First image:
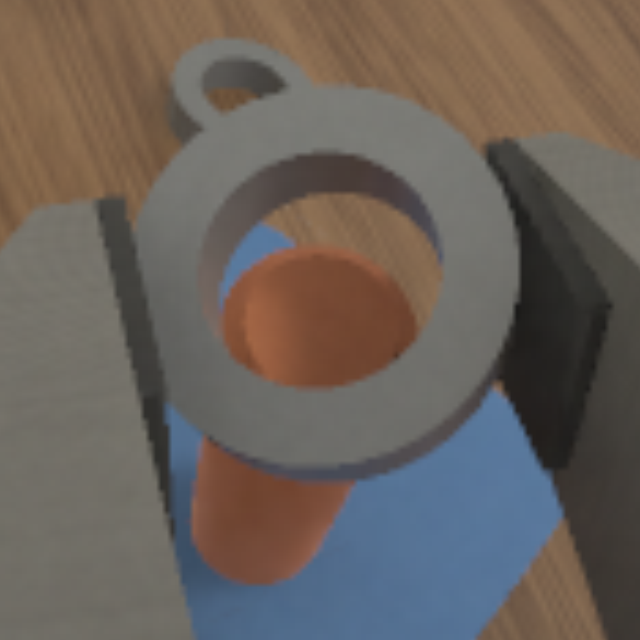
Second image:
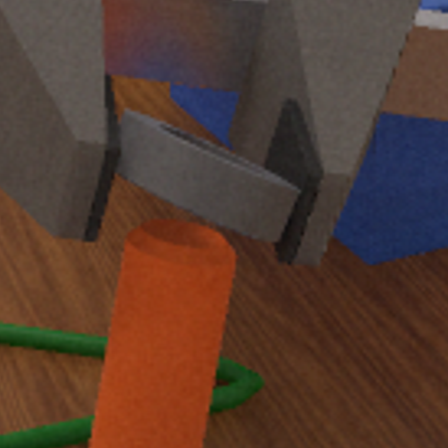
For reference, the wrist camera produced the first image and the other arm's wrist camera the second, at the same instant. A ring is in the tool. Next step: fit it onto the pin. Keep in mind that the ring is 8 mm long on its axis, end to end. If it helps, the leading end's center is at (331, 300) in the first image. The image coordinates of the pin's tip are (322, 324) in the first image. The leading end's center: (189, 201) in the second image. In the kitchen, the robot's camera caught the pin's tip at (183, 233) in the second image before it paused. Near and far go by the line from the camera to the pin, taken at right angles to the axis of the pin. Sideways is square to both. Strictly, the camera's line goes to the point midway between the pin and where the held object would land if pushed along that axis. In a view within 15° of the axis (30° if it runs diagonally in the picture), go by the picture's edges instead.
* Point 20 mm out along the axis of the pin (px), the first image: (360, 201)
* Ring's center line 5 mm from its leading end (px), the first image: (324, 280)
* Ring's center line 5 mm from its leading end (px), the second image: (202, 170)
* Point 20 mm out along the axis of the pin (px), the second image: (207, 102)
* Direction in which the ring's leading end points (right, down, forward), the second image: [-0.41, 0.91, -0.07]
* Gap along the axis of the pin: 4.9 mm
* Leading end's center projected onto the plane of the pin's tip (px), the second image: (183, 233)
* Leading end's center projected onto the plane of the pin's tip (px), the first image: (323, 326)
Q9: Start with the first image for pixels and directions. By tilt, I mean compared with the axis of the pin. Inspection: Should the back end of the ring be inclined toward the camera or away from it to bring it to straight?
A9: The back end should be inclined 12.7° away from the camera.
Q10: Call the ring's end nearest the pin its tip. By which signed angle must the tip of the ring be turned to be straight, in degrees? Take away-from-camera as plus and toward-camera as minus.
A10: -12.7°
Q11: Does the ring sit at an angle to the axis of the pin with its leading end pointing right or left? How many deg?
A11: 11.1° right
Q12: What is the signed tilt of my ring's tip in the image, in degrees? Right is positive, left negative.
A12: 11.1°
